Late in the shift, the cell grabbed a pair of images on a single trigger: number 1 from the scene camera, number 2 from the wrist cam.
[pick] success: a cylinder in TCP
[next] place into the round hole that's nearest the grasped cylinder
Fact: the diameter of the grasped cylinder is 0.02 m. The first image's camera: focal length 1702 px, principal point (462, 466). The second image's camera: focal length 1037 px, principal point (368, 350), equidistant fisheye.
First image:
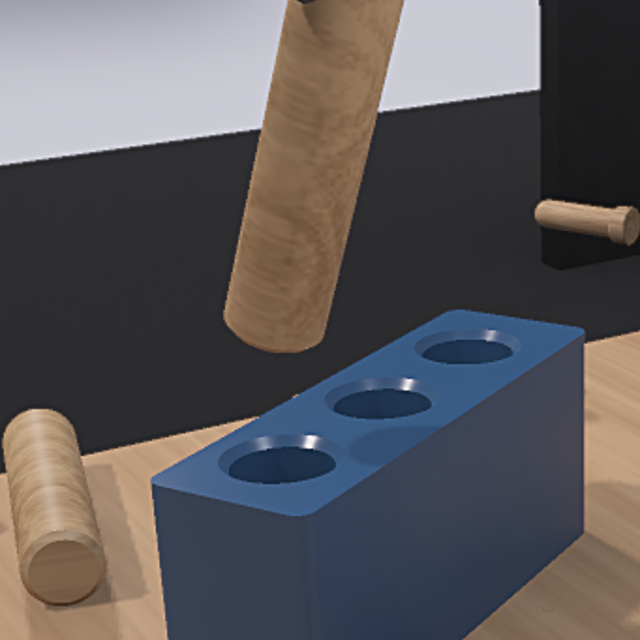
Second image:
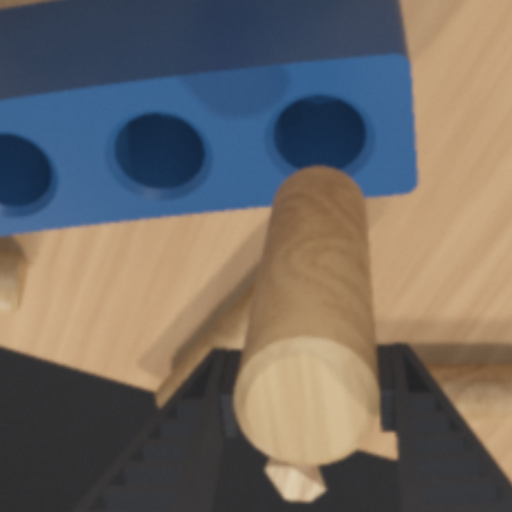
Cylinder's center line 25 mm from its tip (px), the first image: (297, 218)
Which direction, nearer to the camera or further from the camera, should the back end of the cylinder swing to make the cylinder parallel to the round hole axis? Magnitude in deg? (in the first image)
11.8° further
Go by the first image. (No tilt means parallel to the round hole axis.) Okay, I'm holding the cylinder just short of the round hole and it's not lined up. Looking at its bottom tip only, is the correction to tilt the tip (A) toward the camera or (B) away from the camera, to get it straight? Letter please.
A
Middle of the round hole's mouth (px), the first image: (281, 458)
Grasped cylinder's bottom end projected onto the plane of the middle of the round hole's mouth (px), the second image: (318, 140)
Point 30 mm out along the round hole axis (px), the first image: (271, 318)
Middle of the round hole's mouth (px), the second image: (319, 139)
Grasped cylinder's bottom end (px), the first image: (272, 331)
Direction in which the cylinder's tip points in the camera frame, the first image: [-0.25, 0.81, 0.53]
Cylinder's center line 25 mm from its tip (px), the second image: (316, 250)
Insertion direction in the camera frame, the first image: [0.03, 0.92, 0.39]
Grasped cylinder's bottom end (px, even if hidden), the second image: (319, 209)
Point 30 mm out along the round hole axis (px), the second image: (320, 217)
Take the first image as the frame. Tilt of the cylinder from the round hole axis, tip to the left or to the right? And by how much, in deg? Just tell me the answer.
14.5° left
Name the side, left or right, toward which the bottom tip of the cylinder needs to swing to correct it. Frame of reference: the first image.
right
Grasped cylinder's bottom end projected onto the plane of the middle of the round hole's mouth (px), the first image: (281, 457)
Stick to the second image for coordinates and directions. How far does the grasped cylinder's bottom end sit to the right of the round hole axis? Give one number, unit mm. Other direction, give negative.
0
